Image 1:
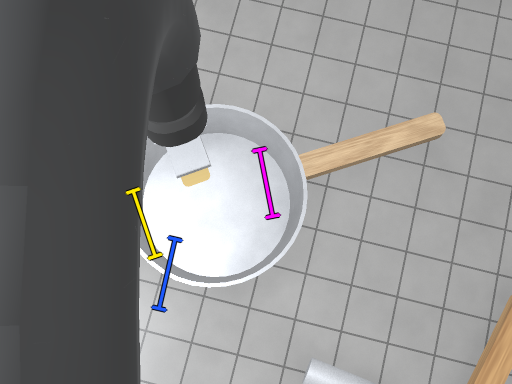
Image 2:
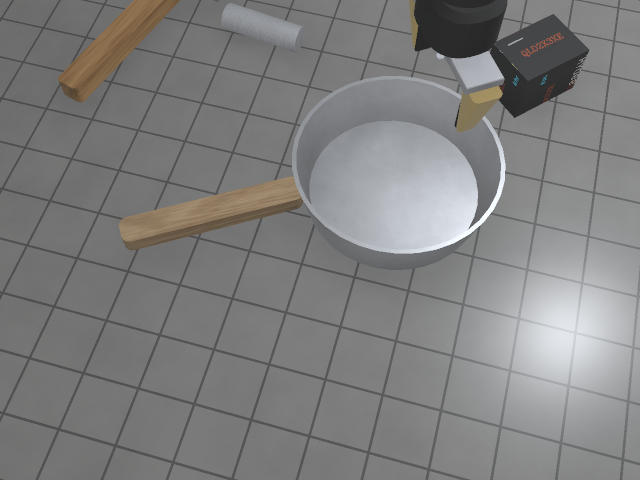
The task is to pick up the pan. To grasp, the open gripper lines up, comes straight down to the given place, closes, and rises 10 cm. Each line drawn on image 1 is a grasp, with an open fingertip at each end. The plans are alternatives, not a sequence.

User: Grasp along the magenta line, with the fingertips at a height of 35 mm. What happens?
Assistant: The fingers miss it, and close on air.

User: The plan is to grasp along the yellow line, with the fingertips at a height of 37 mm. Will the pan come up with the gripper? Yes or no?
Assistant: No
